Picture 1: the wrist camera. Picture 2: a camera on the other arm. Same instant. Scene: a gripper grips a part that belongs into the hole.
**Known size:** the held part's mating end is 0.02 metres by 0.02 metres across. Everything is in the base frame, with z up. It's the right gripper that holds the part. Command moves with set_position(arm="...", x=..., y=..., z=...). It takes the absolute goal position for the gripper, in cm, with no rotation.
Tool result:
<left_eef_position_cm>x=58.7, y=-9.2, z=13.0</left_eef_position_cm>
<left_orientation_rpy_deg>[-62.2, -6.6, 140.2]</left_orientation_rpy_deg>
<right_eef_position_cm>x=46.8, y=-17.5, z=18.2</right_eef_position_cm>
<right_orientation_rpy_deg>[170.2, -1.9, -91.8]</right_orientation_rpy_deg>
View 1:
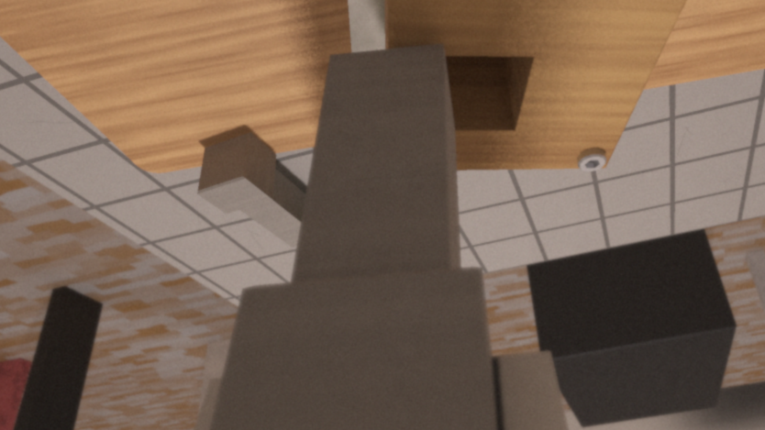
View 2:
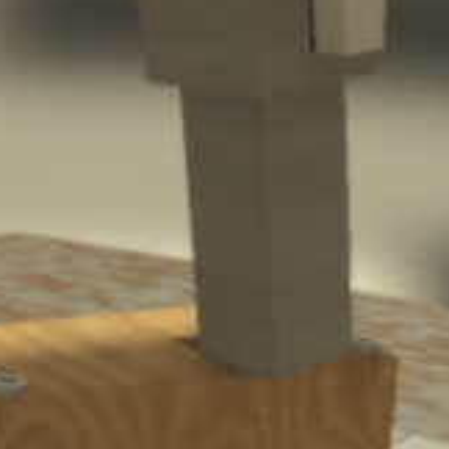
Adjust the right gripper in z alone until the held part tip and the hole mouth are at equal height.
set_position(arm="right", x=46.8, y=-17.5, z=18.0)
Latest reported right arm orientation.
[170.2, -1.9, -91.8]
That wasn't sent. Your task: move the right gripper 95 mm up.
set_position(arm="right", x=46.8, y=-17.5, z=27.7)
